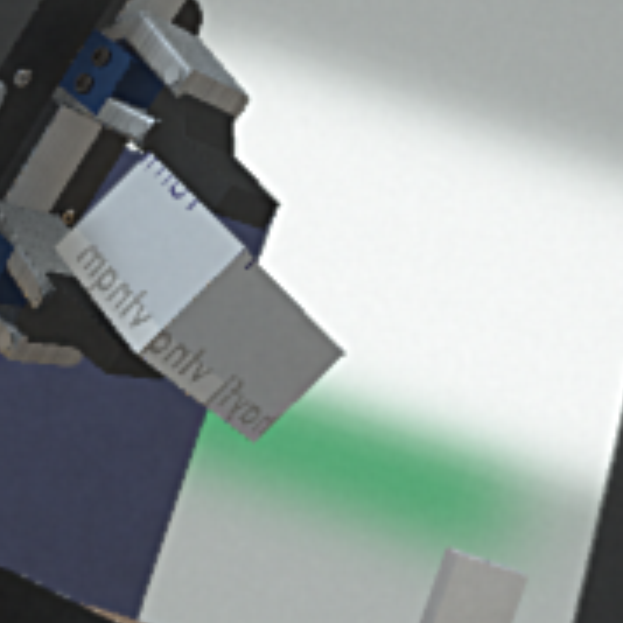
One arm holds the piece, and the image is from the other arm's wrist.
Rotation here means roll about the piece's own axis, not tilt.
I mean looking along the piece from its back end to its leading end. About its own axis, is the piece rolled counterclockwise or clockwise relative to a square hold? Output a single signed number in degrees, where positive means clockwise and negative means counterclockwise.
-16
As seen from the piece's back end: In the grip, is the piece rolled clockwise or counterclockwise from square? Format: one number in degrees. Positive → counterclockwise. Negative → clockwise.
16
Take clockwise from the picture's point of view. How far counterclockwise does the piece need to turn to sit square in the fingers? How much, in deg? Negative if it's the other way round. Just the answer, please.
16
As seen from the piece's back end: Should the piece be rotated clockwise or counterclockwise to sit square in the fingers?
clockwise
